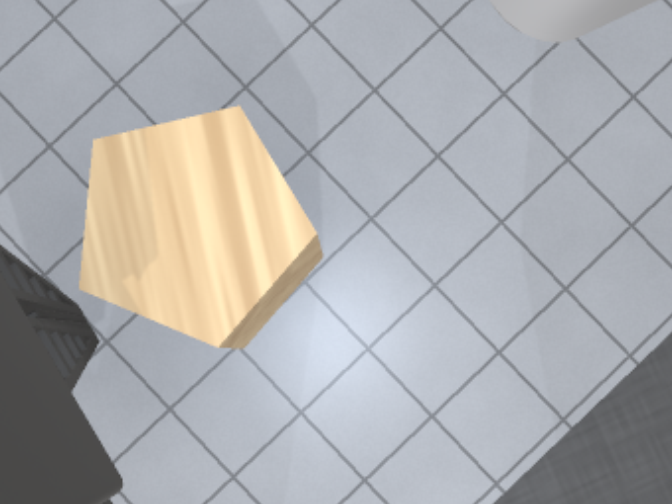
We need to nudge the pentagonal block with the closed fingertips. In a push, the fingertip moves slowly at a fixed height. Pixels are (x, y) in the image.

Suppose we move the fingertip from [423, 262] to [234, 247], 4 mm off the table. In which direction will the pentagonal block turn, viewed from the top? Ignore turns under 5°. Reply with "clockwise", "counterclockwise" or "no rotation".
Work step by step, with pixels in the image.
In the image, it goes mostly left.
The center of mass is at [206, 236]. Projected to the push's height, it's at [218, 246].
The push's line passes through the center of mass.
Pushing left, through the center of mass, slides it with almost no turn.
Answer: no rotation
